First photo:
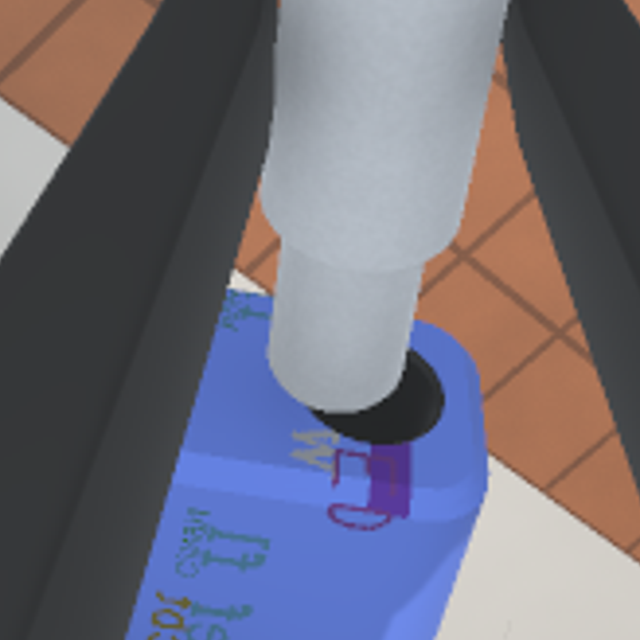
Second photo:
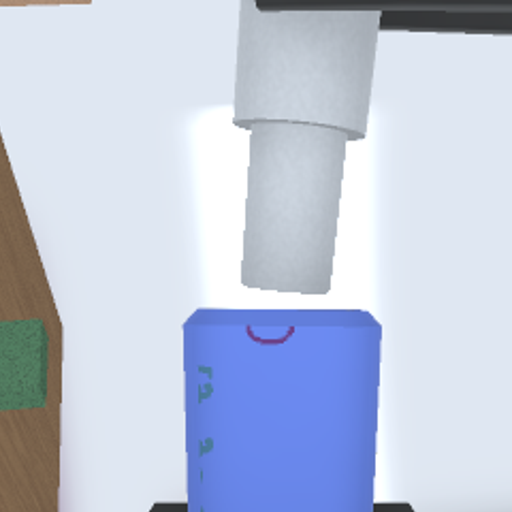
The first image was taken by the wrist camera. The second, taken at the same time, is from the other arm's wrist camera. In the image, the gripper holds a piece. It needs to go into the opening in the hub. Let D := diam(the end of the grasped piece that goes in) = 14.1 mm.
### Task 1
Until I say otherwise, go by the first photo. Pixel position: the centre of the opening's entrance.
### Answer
(370, 385)
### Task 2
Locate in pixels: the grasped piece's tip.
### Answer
(335, 359)
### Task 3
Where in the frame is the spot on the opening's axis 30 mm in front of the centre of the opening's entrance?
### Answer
(436, 152)
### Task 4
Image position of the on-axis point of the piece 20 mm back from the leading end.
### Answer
(358, 214)
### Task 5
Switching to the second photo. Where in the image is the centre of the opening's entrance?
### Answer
(284, 309)
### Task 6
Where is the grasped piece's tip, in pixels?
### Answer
(285, 289)
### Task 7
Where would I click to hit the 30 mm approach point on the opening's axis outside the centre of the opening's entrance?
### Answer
(286, 102)
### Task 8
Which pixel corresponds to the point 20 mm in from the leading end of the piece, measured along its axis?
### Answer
(297, 146)
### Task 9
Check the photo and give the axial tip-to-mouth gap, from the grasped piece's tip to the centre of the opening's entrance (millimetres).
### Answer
3
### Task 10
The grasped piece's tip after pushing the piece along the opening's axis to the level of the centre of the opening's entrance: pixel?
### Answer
(284, 309)
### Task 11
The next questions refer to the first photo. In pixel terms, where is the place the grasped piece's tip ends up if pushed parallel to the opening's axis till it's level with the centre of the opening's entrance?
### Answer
(329, 380)
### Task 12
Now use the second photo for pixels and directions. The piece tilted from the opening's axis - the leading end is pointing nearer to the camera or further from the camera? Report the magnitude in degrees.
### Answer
5 degrees further
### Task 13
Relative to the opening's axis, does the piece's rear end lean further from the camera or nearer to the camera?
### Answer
nearer
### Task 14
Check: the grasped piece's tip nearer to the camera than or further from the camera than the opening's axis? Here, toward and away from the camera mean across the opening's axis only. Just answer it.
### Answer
nearer
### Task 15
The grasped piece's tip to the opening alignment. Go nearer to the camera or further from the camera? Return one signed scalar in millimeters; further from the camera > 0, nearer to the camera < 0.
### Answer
+4
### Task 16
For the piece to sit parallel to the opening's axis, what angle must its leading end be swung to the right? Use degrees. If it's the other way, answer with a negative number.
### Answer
+5
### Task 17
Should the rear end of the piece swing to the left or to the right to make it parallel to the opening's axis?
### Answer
left
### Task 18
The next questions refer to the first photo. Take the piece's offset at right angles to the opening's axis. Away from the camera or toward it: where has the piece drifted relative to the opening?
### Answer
Toward it
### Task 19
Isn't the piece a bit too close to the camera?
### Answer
Yes
